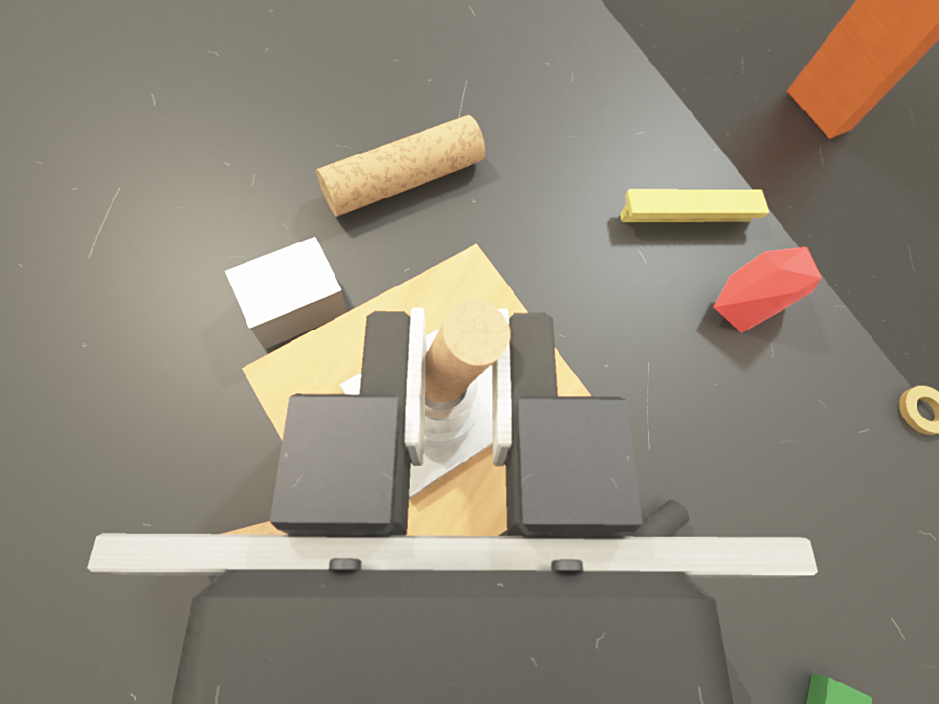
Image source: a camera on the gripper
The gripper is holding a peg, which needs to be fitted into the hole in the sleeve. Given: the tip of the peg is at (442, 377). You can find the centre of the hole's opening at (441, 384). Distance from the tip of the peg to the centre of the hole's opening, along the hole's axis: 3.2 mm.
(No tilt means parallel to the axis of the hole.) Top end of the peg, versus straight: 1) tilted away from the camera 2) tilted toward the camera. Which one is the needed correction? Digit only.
1
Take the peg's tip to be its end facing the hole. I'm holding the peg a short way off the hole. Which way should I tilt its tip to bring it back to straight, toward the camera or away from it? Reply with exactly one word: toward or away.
toward
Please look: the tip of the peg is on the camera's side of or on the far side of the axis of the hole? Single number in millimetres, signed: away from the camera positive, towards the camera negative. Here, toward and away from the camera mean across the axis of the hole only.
0.8
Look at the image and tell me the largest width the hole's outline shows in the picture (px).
52 px
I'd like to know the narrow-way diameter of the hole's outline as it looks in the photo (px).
49 px
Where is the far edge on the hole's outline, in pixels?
(444, 360)
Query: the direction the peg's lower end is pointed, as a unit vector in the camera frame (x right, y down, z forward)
[-0.21, 0.26, 0.94]
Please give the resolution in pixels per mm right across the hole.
4.0
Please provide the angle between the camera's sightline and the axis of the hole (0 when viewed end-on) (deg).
18°
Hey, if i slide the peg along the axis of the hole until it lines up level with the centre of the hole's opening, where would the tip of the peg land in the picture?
(441, 381)
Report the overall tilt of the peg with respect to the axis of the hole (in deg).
10°
